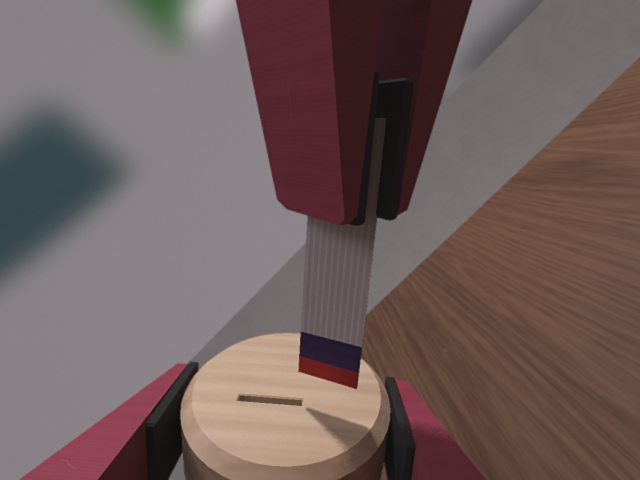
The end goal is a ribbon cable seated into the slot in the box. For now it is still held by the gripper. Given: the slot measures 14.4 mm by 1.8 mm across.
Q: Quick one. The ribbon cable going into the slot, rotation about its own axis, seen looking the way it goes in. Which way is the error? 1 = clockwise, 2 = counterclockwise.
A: 1

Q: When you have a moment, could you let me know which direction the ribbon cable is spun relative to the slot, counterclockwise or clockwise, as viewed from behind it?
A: Clockwise

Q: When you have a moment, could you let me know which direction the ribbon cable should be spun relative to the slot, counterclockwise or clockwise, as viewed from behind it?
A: Counterclockwise

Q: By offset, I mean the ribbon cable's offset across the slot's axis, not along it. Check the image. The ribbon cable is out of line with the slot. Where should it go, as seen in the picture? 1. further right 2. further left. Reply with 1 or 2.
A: 2

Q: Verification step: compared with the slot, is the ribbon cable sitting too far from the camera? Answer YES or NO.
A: NO

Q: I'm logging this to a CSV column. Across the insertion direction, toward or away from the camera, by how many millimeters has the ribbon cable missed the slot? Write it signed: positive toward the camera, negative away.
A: 2.0

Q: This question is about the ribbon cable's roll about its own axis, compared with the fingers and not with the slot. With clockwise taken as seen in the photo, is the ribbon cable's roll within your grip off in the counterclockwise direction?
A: Yes

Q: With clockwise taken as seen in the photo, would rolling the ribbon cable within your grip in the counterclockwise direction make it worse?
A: Yes

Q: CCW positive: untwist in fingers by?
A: -29°
